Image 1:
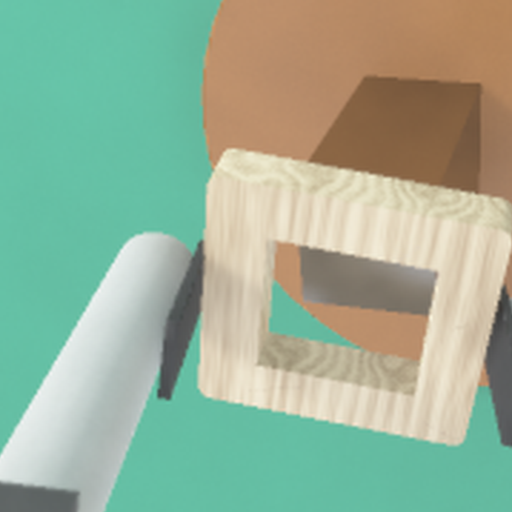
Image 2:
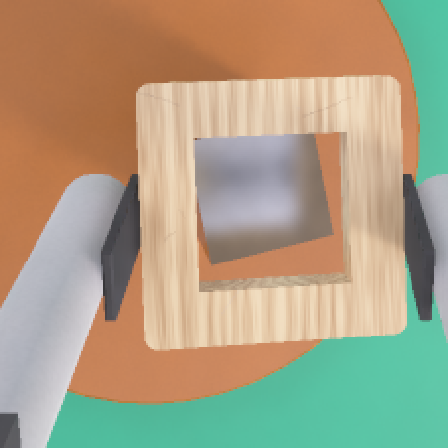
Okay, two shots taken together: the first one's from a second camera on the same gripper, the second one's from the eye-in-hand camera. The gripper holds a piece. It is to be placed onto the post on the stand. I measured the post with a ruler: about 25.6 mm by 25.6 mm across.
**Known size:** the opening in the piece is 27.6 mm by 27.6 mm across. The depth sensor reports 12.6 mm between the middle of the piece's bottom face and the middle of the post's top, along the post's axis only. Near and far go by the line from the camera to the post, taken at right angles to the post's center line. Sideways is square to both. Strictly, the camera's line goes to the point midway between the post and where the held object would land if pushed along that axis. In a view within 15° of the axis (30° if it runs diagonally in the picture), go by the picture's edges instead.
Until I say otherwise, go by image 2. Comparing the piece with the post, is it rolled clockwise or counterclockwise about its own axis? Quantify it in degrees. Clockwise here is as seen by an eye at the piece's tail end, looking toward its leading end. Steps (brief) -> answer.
Across its leading end, its midline runs from [142, 211] to [393, 198]
Matched to the post, that would run from [145, 232] to [390, 177]
So it's rolled about 10° clockwise
Answer: clockwise, 10°
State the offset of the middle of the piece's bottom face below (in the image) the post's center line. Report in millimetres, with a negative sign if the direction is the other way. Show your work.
Leading end at [269, 204], post at [261, 189]
Gap along the axis ≈ 12.6 mm
Pushed straight on, it lands at [257, 191]
Its miss has a component of 1.6 px down in the image
Scale that way ≈ 4.89 px/mm
Offset = 1.6 / 4.89 = 0.3 mm
Answer: 0.3
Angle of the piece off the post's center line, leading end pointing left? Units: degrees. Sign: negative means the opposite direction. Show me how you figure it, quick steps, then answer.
Leading end at [269, 204]
10 mm back along its center line: [274, 212]
If it were straight, that would be at [280, 216]
The difference has a component of 5.8 px left
At about 5.5 px/mm, that's 5.8 / 5.5 = 1.1 mm
Its tail end leans asin(1.1 / 10) = 6° that way, so its leading end points right
Answer: -6
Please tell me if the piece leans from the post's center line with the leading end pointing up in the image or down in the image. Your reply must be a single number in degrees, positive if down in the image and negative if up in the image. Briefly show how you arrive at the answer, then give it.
Leading end at [269, 204]
10 mm back along its center line: [274, 212]
If it were straight, that would be at [280, 216]
The difference has a component of 4.3 px up in the image
At about 5.49 px/mm, that's 4.3 / 5.49 = 0.8 mm
Its tail end leans asin(0.8 / 10) = 5° that way, so its leading end points down in the image
Answer: 5
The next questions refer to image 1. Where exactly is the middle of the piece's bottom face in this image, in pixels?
[352, 287]
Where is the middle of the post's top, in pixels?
[366, 250]
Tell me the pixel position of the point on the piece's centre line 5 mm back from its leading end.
[347, 306]
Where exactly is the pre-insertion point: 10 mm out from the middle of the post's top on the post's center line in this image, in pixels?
[352, 279]
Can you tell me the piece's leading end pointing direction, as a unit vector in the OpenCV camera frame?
[0.14, -0.54, 0.83]
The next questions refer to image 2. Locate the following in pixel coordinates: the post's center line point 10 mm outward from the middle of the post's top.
[271, 200]
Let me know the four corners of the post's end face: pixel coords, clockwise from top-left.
[186, 142], [310, 114], [333, 234], [211, 265]
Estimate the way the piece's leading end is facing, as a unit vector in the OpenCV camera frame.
[-0.13, -0.03, 0.99]
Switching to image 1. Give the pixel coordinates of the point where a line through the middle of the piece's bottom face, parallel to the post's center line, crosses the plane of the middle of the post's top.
[370, 249]
